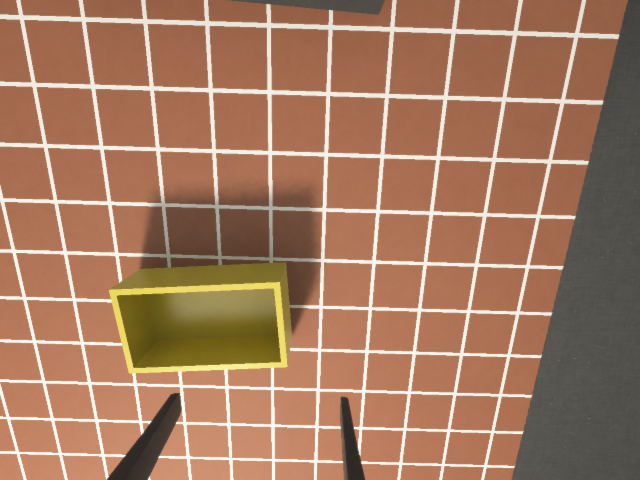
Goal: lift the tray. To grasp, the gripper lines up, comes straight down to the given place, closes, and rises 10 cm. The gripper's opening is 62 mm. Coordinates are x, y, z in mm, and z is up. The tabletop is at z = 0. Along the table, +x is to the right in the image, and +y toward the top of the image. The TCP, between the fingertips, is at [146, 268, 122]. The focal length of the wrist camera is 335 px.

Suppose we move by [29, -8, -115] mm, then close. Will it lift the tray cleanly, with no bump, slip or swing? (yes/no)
no
